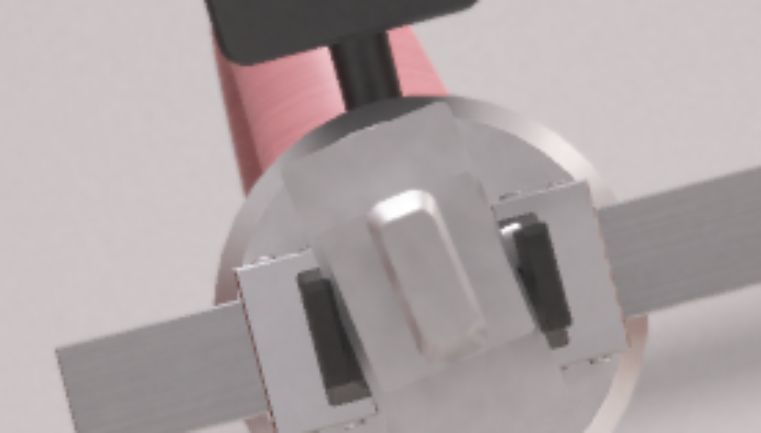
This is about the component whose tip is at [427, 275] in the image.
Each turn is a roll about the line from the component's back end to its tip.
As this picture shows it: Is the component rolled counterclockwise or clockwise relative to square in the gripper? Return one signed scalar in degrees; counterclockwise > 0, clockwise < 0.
8
